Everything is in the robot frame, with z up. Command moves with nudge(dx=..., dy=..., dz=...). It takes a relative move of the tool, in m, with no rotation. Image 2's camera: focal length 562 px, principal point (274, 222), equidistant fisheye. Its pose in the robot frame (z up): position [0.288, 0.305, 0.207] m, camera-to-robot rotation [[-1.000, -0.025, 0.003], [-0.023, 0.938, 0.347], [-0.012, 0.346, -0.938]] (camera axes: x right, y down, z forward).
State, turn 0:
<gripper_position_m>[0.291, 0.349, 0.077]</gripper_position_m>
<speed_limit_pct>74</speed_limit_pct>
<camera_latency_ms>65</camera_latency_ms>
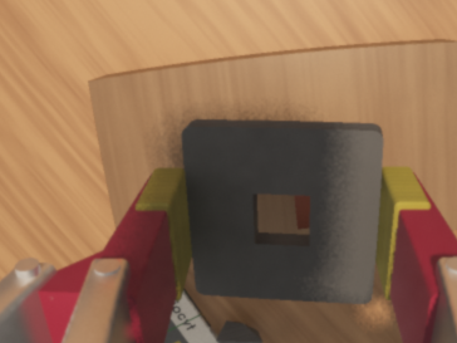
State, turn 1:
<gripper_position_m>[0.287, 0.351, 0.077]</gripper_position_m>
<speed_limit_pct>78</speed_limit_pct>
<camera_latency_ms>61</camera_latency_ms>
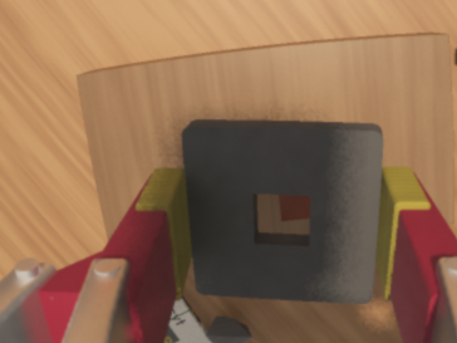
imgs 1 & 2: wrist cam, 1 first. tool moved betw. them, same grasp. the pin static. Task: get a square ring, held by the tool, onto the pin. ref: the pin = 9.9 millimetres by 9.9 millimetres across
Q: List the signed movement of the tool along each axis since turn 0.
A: [-0.004, 0.002, 0.000]
